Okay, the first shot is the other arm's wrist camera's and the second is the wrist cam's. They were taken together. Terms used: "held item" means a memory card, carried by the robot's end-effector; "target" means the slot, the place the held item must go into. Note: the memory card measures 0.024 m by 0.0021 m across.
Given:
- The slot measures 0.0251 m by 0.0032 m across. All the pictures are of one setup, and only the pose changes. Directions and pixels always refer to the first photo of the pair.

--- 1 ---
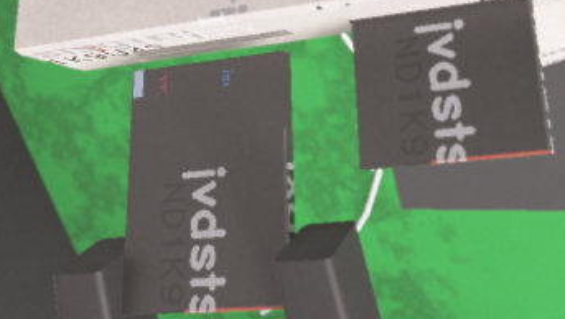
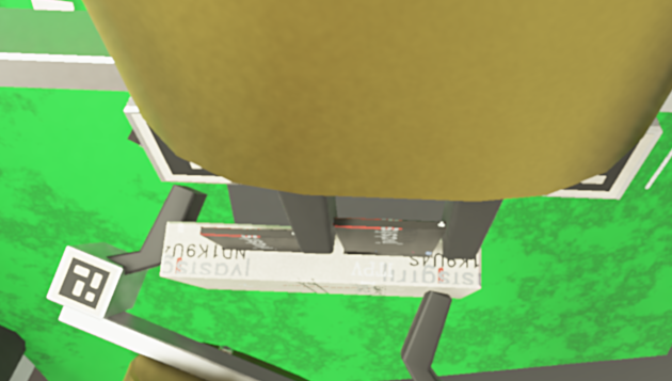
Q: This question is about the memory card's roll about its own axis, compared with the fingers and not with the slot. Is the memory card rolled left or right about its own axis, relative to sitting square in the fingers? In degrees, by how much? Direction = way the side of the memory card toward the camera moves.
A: 0 deg

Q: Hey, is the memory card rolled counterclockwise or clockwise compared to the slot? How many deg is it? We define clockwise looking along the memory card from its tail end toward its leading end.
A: 0 deg

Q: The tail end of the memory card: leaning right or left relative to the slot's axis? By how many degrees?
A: 0 deg

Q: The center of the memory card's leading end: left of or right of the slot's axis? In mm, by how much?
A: 0.0 mm

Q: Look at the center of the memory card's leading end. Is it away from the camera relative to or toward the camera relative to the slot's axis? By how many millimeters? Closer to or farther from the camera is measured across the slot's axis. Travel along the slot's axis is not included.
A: 0.0 mm

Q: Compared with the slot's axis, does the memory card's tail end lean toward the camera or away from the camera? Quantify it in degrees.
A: 0 deg

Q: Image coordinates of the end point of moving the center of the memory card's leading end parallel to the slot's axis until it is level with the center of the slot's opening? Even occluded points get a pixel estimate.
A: (210, 43)

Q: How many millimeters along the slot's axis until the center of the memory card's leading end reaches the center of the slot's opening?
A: 2.7 mm

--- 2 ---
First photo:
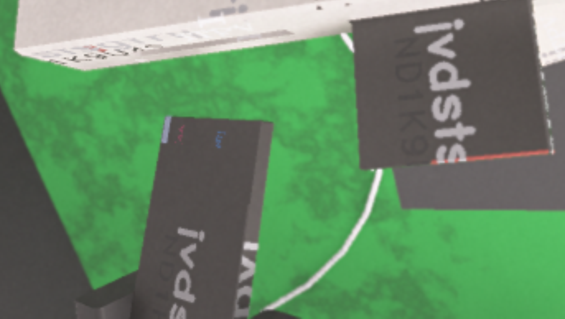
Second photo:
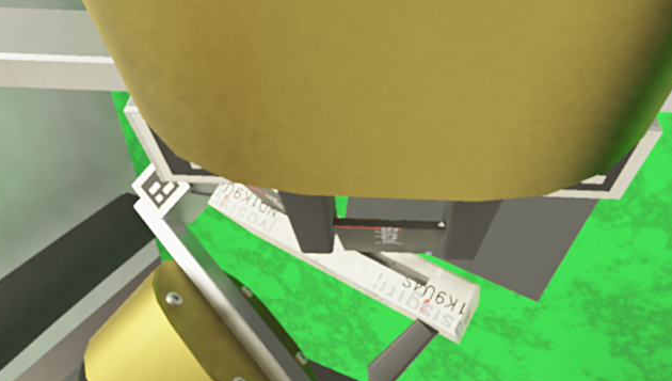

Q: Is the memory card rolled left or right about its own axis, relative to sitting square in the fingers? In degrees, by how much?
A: 0 deg

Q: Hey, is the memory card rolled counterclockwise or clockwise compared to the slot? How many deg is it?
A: counterclockwise, 26 deg

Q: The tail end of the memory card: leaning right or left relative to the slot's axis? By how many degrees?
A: left, 8 deg

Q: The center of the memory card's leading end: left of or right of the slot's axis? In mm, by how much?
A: right, 0.9 mm

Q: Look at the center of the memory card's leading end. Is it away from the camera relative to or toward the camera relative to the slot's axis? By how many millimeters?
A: away, 1.9 mm

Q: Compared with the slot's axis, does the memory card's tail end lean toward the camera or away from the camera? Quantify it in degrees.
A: away, 5 deg

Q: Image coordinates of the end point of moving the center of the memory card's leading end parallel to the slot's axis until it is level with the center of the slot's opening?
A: (216, 46)

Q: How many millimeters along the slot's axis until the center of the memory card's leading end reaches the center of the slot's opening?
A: 10.3 mm

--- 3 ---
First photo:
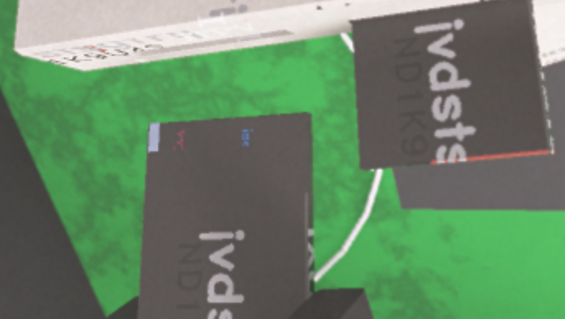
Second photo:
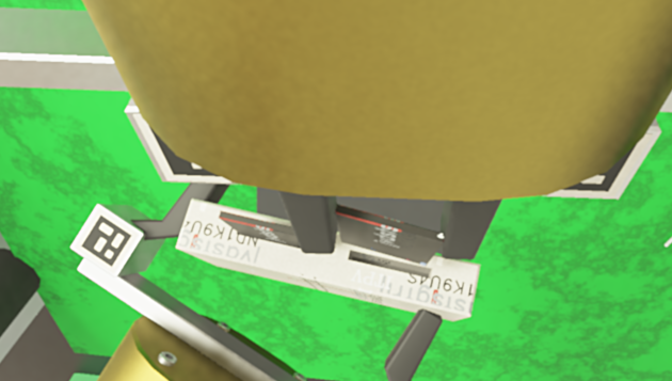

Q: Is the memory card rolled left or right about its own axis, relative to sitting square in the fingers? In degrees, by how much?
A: right, 13 deg

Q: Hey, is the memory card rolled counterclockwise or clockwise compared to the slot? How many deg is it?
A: clockwise, 3 deg

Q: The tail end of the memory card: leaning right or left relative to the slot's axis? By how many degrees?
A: left, 1 deg

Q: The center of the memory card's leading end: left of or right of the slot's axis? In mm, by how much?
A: right, 2.6 mm

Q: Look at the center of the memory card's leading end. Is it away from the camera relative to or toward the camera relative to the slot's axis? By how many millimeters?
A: away, 0.5 mm

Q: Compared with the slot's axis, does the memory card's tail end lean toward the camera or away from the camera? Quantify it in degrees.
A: away, 2 deg

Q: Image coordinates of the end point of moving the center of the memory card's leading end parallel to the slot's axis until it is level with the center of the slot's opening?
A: (228, 43)

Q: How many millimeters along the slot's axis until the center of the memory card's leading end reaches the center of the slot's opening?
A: 10.6 mm
